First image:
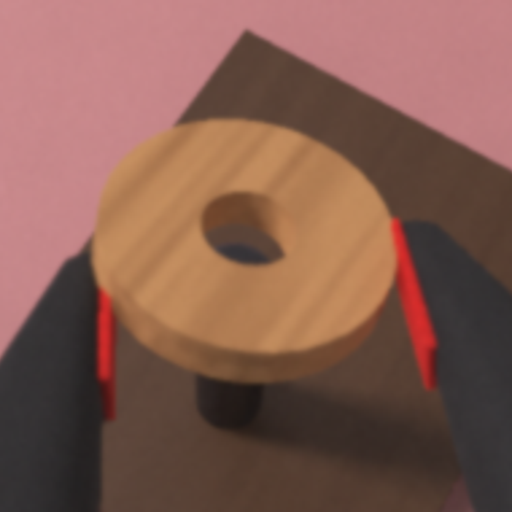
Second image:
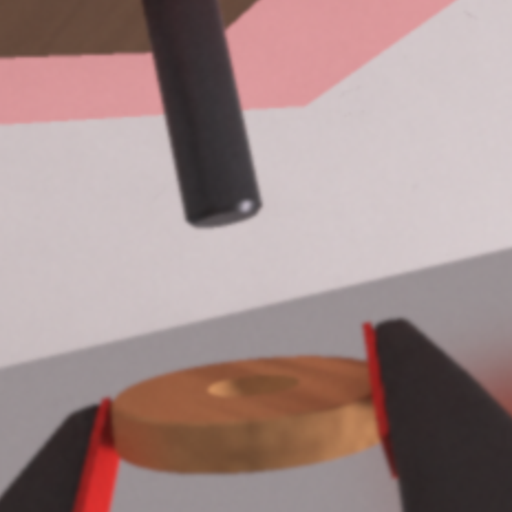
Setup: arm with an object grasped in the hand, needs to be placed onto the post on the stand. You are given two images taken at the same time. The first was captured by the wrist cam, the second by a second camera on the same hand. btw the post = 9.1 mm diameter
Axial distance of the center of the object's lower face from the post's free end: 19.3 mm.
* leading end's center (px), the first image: (240, 260)
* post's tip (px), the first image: (235, 275)
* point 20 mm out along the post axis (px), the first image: (239, 194)
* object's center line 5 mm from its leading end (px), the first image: (248, 227)
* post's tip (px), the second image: (225, 219)
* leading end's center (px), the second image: (253, 385)
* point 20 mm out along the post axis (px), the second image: (261, 394)
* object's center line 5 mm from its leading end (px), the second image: (258, 432)
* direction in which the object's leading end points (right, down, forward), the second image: [-0.09, -1.00, -0.03]
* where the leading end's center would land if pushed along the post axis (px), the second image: (217, 208)
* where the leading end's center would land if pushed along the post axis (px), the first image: (236, 334)
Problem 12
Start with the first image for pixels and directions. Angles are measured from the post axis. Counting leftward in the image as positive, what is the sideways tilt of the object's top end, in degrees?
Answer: -6.9°
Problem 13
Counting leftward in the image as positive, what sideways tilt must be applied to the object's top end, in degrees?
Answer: 6.9°
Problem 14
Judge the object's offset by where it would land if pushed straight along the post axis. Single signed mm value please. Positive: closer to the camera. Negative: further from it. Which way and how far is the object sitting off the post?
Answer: 7
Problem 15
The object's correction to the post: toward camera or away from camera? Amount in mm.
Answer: Away from camera, 7 mm.
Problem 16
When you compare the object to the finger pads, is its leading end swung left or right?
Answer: left
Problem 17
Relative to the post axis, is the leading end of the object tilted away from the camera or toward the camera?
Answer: toward
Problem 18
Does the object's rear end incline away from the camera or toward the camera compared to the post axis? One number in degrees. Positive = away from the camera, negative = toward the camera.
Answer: 15.4
